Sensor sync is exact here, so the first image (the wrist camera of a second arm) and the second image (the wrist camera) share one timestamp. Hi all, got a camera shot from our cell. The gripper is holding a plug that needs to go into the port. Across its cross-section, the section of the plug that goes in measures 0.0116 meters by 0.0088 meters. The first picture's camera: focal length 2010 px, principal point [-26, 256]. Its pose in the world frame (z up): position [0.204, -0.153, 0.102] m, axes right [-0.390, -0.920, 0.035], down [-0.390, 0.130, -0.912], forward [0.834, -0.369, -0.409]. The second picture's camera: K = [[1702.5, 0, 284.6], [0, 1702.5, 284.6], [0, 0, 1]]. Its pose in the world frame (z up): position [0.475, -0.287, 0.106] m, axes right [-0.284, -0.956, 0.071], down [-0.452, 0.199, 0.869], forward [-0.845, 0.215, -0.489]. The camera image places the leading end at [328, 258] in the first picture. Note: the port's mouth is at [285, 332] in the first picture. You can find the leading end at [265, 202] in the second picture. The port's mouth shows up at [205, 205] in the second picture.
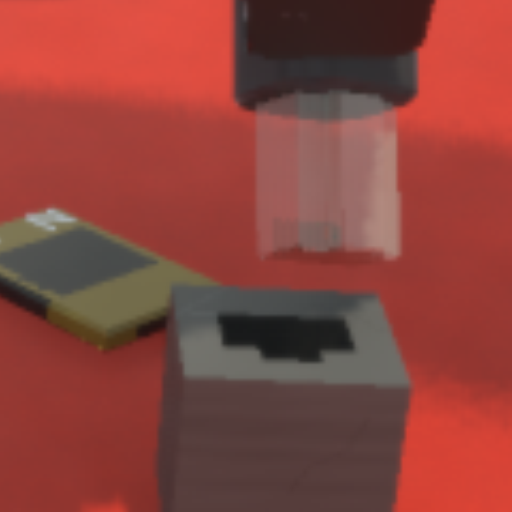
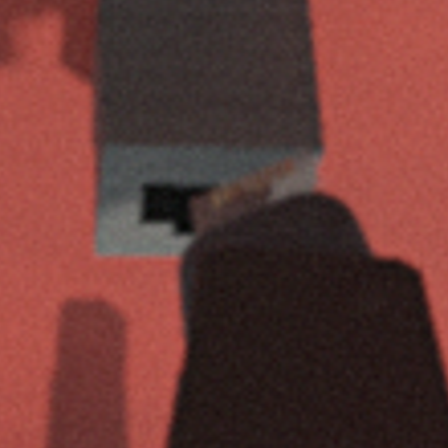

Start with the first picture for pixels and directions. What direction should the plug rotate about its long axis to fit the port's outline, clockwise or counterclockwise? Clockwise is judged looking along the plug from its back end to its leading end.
clockwise
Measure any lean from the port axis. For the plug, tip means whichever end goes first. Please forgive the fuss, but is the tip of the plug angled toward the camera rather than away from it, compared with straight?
Yes
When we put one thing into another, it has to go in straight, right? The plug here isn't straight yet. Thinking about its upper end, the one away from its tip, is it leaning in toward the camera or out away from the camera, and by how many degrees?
Out away from the camera, 32 degrees.
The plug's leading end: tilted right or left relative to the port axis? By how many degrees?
7° right
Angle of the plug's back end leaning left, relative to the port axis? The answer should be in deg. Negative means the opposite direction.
7
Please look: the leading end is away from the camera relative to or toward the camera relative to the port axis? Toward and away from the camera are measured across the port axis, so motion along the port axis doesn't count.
away
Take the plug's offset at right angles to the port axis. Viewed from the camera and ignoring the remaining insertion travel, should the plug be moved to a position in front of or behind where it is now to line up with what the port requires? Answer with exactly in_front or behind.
in_front
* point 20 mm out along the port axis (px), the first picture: [307, 129]
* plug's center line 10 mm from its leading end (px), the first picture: [326, 154]
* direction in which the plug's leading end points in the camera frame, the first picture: [-0.01, 0.99, -0.15]
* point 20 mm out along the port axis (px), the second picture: [216, 396]
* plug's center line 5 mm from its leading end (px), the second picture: [270, 226]
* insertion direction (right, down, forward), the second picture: [-0.07, -0.87, 0.49]
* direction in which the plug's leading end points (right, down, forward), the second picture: [-0.10, -0.46, 0.88]
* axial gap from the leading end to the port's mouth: 4 mm
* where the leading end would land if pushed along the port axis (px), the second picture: [262, 162]
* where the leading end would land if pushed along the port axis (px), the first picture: [323, 300]
